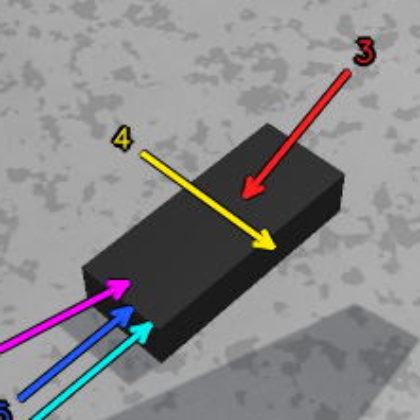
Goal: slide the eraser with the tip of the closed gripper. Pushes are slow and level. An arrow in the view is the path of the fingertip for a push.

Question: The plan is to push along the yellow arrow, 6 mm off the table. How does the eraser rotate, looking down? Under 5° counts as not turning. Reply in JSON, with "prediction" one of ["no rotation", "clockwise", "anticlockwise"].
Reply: {"prediction": "clockwise"}
